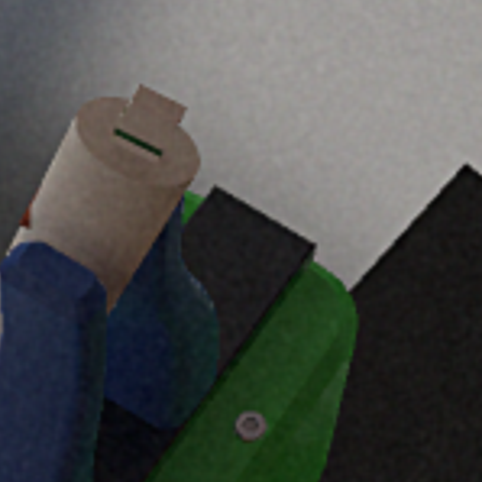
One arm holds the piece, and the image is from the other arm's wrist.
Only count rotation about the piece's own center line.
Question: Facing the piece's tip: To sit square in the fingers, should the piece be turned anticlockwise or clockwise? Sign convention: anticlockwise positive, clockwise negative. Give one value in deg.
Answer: -11
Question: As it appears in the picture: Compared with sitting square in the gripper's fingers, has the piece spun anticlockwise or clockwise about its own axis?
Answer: Anticlockwise
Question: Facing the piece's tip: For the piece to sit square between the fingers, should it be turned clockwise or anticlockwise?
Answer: Clockwise
